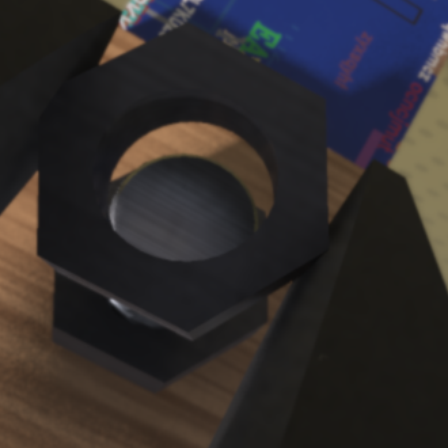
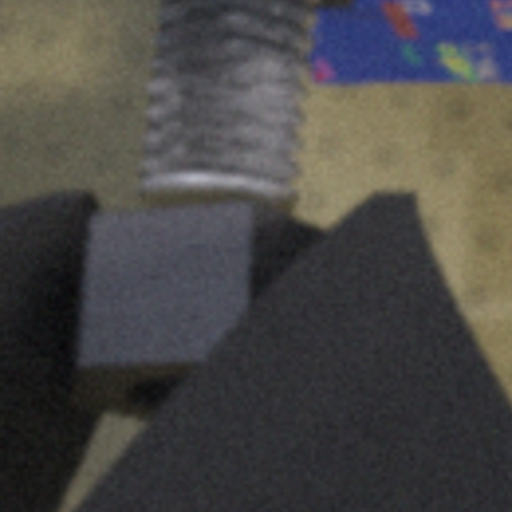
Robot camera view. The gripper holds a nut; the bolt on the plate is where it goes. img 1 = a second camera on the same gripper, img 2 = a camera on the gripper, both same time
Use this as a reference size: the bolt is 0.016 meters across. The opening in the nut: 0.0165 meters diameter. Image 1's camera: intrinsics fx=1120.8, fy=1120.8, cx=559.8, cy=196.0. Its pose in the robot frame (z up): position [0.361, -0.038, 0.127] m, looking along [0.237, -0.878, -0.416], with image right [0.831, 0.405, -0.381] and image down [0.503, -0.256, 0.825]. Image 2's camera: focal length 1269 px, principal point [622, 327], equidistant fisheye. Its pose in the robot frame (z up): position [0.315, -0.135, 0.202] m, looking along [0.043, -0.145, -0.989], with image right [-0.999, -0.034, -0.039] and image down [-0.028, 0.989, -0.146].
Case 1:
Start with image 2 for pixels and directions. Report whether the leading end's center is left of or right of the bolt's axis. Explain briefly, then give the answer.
Leading end at [220, 256], bolt at [215, 206]
Gap along the axis ≈ 4.5 mm
Pushed straight on, it lands at [224, 208]
Its miss has a component of 9.3 px right
Scale that way ≈ 10.57 px/mm
Offset = 9.3 / 10.57 = 0.9 mm
Final answer: right

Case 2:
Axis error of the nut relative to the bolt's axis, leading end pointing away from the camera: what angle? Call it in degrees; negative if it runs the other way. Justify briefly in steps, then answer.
If it were straight, the nut would be seen about 80° from end-on
It's seen about 70° from end-on
Its back end leans 80 - 70 = 10° toward the camera, so its leading end points away from the camera
Final answer: 10

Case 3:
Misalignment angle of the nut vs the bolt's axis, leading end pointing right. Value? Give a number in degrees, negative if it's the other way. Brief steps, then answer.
Leading end at [220, 256]
10 mm back along its center line: [214, 360]
If it were straight, that would be at [211, 363]
The difference has a component of 2.7 px right
At about 10.8 px/mm, that's 2.7 / 10.8 = 0.2 mm
Its back end leans asin(0.2 / 10) = 1° that way, so its leading end points left
Final answer: -1

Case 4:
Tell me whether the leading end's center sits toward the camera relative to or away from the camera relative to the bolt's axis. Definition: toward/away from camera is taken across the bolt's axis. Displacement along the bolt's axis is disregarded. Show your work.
Image 2: leading end at [220, 256], bolt at [215, 206]
Image 1: leading end at [192, 198], bolt at [186, 220]
Let g be the gap along the axis, d the offset away from image 2's camera, and s the offset to the right in image 2
s ≈ 0.9 mm
In image 2 it looks 4.6 mm out along the axis: 0.98 g + 0.22 d = 4.6
In image 1 it looks 2.3 mm out along the axis: 0.26 g + 0.86 d + 0.45 s = 2.3
Solving: g = 4.5 mm, d = 0.8 mm
Final answer: away

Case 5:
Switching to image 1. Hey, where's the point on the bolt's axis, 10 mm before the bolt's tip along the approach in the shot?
[197, 196]

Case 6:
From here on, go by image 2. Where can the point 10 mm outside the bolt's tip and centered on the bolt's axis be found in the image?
[206, 312]

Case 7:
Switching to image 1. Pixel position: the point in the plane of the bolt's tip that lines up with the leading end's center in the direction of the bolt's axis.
[187, 209]
